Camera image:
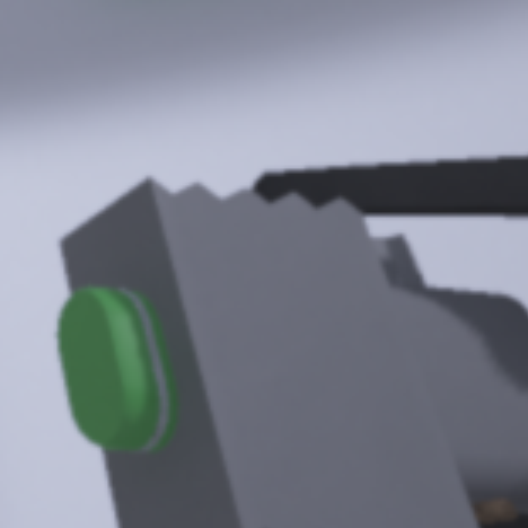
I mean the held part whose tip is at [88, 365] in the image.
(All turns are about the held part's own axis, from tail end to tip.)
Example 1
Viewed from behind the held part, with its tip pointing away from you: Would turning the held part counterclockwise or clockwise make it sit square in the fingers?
counterclockwise
